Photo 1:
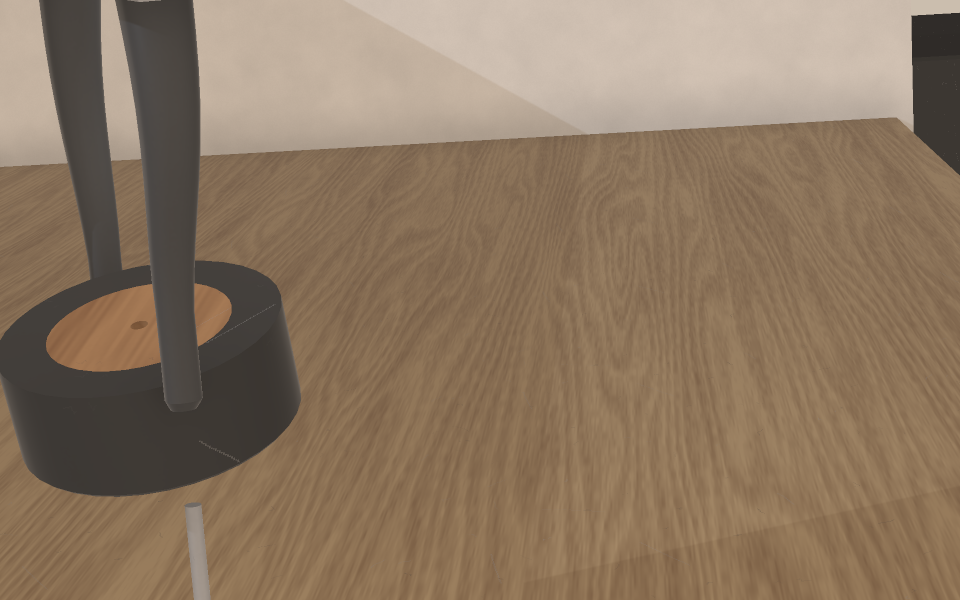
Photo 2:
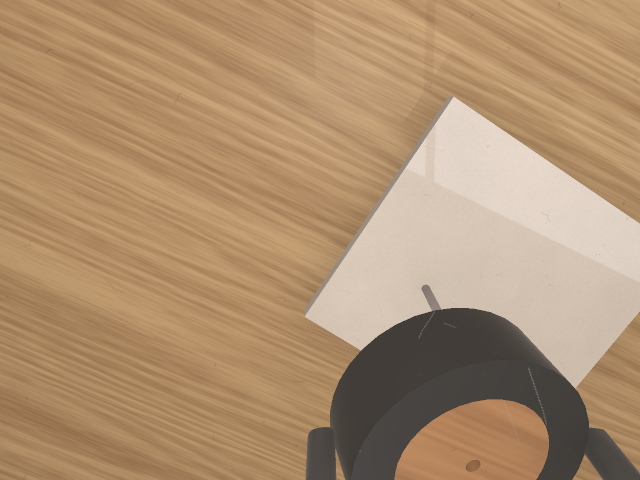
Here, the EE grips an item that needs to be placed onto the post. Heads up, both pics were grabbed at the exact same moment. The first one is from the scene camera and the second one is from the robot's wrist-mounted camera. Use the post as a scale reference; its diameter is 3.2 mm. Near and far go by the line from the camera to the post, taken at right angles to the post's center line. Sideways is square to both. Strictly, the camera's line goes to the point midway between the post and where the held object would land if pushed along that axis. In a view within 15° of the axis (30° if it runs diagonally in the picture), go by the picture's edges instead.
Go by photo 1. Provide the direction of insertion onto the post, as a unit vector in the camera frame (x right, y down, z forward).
[0.06, 0.98, 0.21]

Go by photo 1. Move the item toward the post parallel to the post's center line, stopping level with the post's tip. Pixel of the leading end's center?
[170, 492]

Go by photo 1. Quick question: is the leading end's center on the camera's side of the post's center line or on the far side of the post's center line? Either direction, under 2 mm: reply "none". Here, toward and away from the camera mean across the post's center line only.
Far side

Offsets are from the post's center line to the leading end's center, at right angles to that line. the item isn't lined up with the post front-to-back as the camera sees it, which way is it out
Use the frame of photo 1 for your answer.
back, away from the camera

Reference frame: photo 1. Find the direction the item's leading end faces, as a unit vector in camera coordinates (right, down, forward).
[0.14, 0.89, 0.44]

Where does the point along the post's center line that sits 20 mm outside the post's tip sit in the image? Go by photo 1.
[183, 405]

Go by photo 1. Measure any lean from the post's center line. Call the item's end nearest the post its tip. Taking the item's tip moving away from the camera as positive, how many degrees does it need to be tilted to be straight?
-13.5°

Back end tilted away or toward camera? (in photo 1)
toward

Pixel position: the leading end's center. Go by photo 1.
[162, 421]

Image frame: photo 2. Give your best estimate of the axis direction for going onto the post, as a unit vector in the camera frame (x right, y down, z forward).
[0.01, -0.25, 0.97]

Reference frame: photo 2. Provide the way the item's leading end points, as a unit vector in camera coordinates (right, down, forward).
[-0.20, -0.40, 0.89]

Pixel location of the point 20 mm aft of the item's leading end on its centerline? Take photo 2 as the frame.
[469, 460]

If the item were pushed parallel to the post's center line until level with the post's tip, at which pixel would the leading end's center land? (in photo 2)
[426, 374]

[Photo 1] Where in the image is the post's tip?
[192, 504]

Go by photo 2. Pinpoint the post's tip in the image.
[465, 367]

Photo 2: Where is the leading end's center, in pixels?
[436, 401]

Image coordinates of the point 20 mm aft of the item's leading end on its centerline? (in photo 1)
[141, 332]

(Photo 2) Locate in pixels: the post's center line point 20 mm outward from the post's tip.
[485, 406]

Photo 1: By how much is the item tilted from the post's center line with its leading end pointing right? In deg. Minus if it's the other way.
6.9

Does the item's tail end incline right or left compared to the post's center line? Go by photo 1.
Left

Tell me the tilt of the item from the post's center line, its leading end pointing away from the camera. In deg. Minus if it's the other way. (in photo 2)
-13.6

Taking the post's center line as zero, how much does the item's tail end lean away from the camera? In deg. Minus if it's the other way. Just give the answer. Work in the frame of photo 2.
13.6
